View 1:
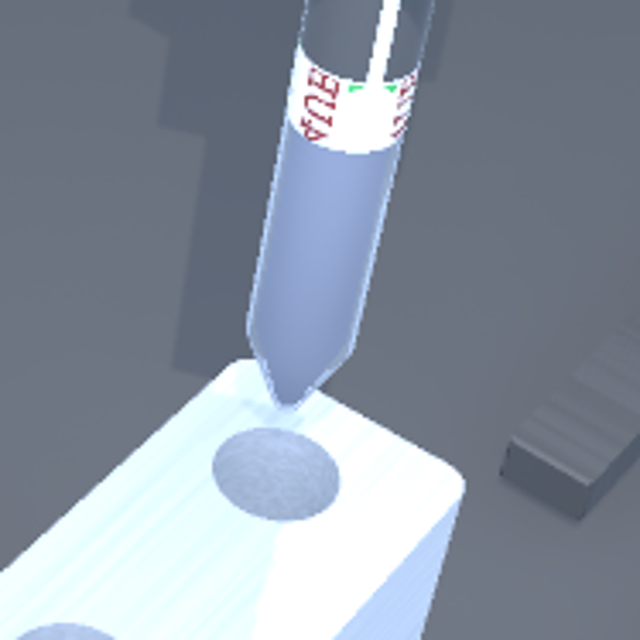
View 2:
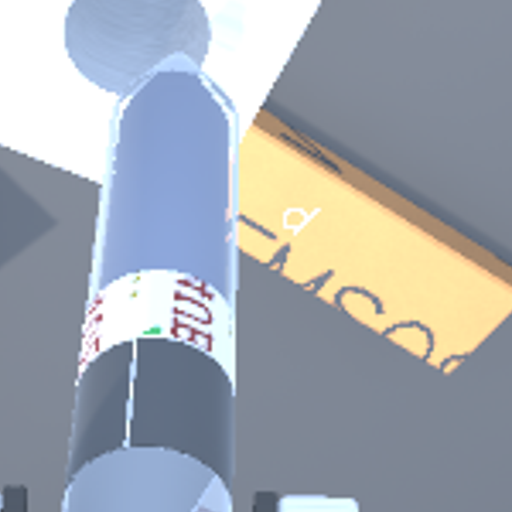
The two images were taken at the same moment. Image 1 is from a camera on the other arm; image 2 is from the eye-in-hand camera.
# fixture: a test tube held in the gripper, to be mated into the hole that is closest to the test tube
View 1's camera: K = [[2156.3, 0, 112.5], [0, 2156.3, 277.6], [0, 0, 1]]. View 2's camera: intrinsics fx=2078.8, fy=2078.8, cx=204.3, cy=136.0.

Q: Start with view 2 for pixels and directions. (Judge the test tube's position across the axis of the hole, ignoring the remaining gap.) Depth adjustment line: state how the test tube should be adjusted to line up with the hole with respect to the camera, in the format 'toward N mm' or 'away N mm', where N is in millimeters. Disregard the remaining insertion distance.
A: away 0.8 mm
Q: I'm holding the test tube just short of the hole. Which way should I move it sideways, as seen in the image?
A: Left.
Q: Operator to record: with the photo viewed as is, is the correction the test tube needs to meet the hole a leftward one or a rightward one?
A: Leftward
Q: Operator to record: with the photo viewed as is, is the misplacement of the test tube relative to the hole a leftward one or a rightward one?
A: Rightward
